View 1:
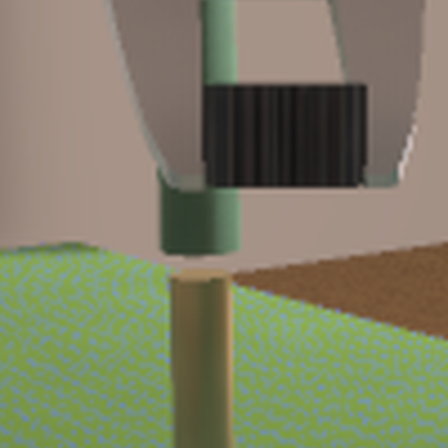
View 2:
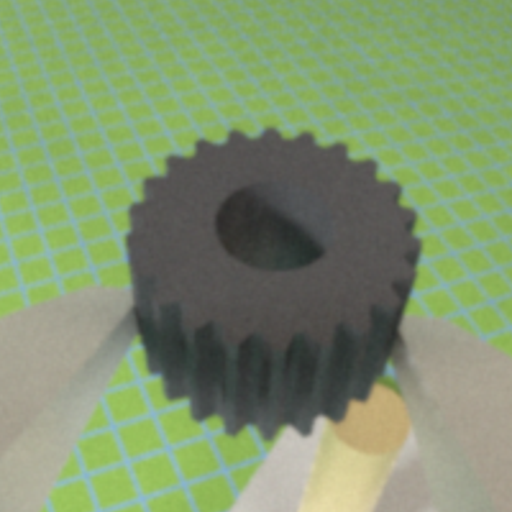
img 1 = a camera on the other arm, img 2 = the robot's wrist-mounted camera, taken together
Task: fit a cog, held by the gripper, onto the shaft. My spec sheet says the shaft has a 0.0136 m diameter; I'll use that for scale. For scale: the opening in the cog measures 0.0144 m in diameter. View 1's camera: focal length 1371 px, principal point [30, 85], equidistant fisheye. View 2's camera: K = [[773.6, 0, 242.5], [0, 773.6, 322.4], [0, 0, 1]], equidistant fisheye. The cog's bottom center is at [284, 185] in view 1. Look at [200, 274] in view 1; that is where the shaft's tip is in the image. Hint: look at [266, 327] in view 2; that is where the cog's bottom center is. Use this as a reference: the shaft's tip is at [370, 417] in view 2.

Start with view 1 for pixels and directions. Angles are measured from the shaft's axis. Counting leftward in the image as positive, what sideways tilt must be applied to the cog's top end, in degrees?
2°

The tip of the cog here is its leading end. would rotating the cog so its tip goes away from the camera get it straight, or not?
yes

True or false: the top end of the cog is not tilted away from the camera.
False

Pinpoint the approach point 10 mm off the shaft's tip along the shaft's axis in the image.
[198, 228]

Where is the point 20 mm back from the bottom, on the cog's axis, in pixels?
[284, 92]

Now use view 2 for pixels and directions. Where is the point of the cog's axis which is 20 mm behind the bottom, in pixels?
[274, 232]

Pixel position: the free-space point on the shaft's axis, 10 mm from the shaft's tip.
[383, 382]

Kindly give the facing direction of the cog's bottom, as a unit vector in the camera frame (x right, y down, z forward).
[-0.03, 0.57, 0.82]

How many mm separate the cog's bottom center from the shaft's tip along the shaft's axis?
18.7 mm

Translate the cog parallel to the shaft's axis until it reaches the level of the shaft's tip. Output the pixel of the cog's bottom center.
[255, 400]

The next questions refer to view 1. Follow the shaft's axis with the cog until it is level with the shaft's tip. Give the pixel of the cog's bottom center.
[286, 271]

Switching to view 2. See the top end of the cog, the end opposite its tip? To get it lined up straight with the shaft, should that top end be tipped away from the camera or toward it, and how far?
Away from the camera, 4 degrees.

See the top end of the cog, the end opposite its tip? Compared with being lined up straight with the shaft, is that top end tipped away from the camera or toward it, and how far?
Toward the camera, 4 degrees.
